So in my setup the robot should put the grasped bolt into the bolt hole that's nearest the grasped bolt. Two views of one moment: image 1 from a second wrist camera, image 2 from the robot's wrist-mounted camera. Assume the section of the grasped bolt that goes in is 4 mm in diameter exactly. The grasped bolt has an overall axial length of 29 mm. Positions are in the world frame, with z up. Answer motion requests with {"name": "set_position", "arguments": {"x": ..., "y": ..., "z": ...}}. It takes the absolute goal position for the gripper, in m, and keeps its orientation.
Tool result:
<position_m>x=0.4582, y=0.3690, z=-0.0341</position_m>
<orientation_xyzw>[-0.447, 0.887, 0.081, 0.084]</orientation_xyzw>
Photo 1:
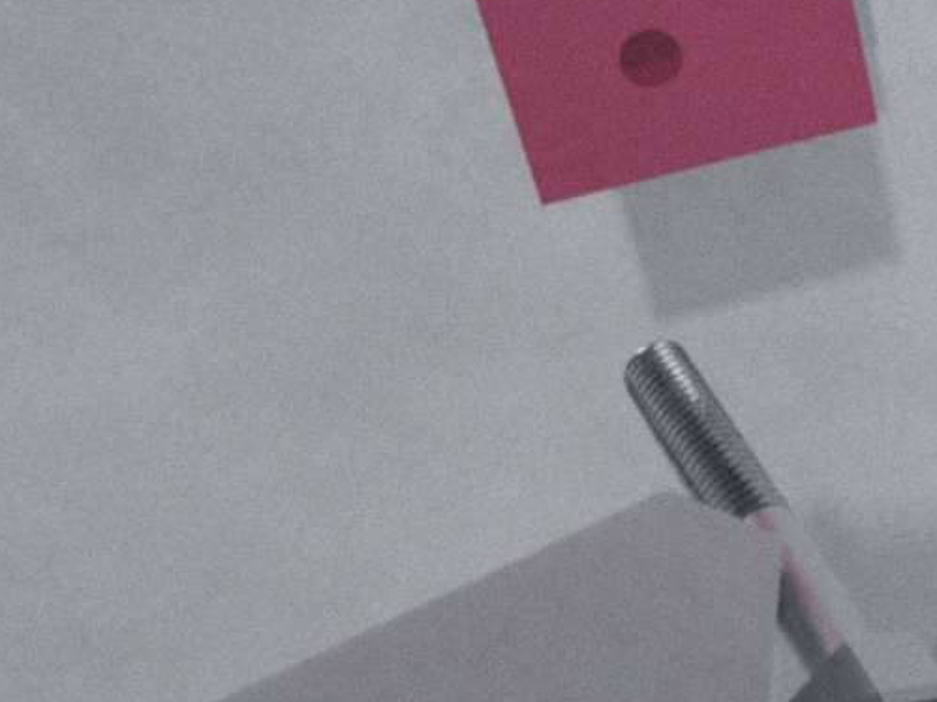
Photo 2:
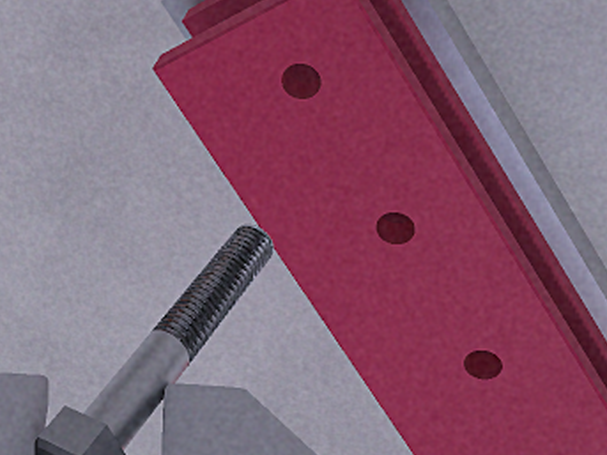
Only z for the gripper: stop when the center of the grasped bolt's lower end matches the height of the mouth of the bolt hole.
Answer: {"name": "set_position", "arguments": {"x": 0.4582, "y": 0.3690, "z": -0.0739}}
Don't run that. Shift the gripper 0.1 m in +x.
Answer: {"name": "set_position", "arguments": {"x": 0.5582, "y": 0.3690, "z": -0.0341}}
